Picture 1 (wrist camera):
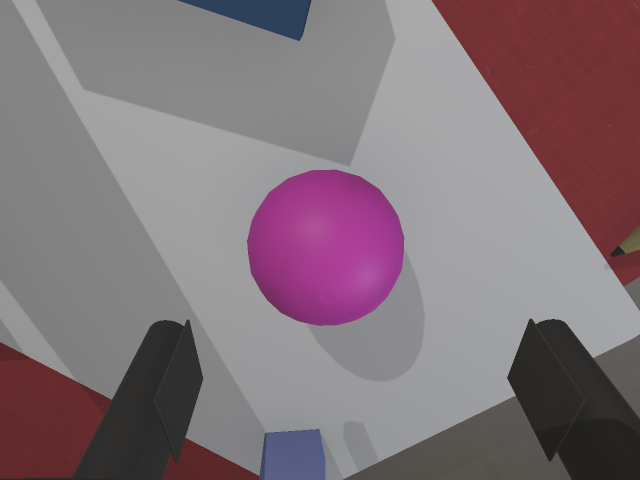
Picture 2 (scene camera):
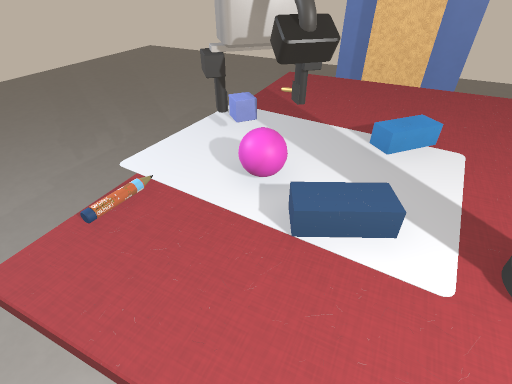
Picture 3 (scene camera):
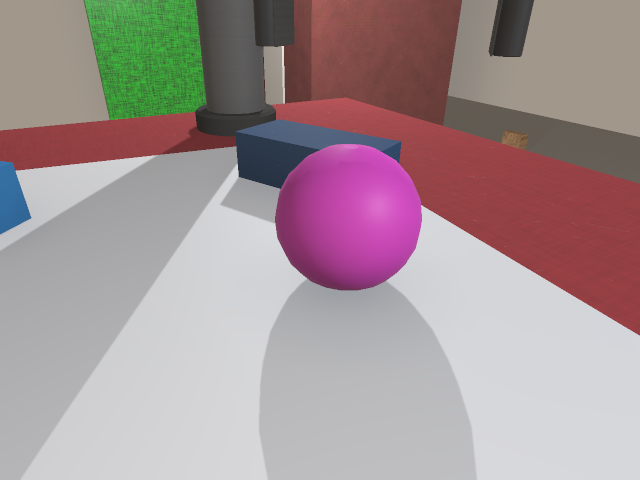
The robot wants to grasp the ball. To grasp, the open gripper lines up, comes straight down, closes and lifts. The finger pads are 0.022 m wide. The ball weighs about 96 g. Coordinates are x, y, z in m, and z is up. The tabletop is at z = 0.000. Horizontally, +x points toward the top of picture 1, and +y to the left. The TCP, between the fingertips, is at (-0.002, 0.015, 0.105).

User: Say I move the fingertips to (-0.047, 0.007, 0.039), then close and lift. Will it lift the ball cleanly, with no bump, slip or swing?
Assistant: No.

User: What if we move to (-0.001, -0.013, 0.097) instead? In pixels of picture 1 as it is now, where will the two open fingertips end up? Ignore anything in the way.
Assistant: (305, 324) and (605, 323)

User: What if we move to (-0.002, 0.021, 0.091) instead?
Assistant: (191, 313) and (477, 312)

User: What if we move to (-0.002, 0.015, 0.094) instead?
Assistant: (207, 321) and (500, 320)
